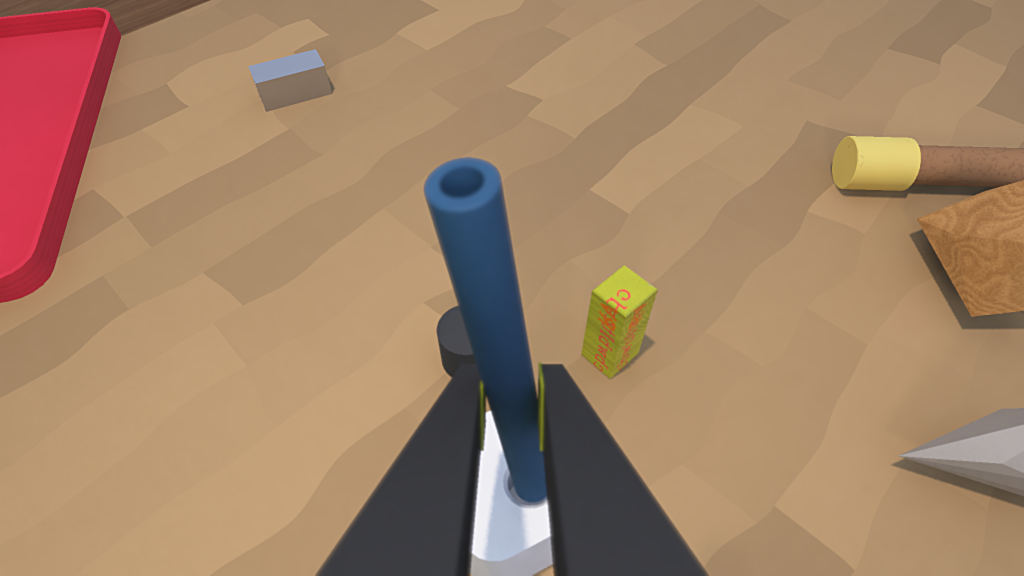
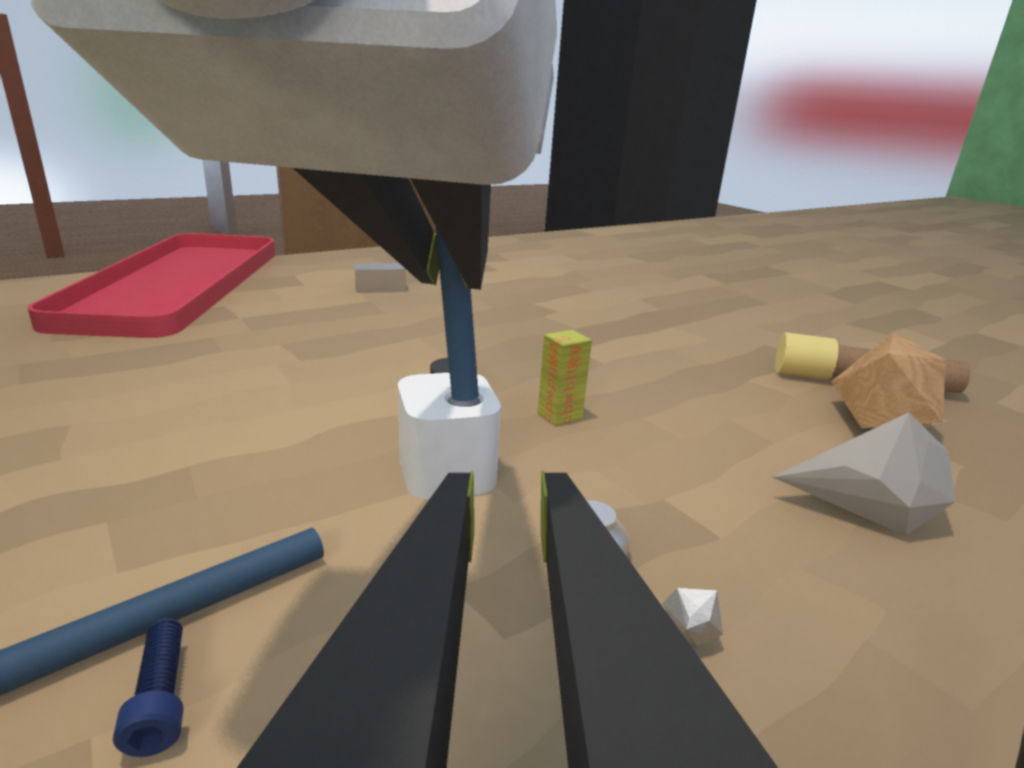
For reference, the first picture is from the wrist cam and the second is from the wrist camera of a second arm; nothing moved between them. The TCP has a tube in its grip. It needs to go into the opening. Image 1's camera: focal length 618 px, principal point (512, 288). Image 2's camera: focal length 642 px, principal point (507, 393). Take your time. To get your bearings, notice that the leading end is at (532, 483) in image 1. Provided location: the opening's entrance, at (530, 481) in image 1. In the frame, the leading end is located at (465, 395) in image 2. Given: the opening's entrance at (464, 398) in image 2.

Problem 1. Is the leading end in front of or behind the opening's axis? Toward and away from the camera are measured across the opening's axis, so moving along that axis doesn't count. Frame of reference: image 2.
in front

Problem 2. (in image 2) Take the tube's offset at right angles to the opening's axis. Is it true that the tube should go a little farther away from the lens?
Yes

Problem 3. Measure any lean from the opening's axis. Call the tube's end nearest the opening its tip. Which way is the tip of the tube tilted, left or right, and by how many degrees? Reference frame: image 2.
Right, 6.2 degrees

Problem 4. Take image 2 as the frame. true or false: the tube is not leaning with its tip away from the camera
true

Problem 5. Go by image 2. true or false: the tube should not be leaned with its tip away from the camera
false
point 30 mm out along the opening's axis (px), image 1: (532, 442)
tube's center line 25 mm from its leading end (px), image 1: (525, 451)
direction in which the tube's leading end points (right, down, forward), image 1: [0.11, 0.61, 0.79]
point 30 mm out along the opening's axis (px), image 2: (466, 333)
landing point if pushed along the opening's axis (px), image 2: (465, 399)
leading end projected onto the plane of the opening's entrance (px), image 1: (532, 485)

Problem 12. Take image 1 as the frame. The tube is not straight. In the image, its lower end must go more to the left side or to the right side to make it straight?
left
